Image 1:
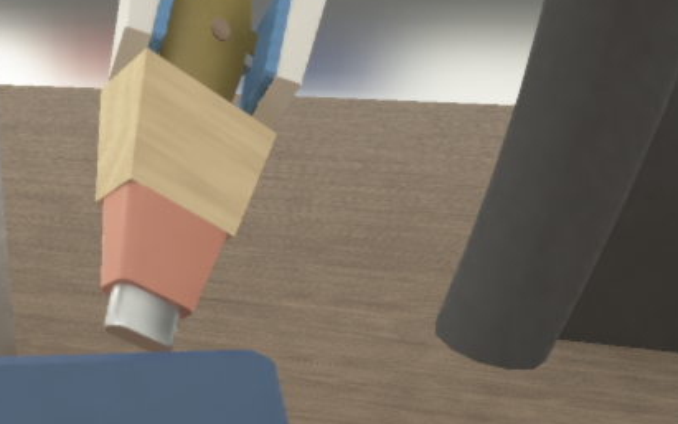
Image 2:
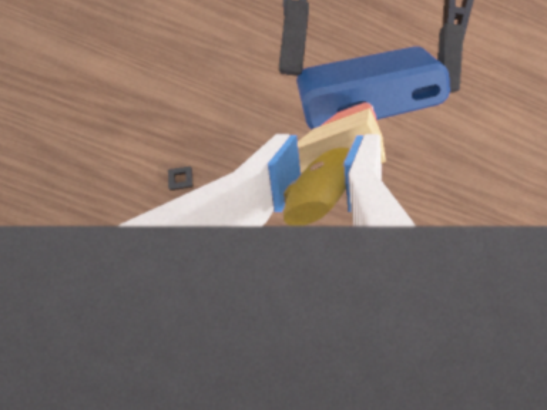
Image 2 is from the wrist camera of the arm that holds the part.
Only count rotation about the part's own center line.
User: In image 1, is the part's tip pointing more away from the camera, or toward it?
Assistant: toward
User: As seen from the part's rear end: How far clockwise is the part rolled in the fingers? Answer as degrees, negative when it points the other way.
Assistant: -21
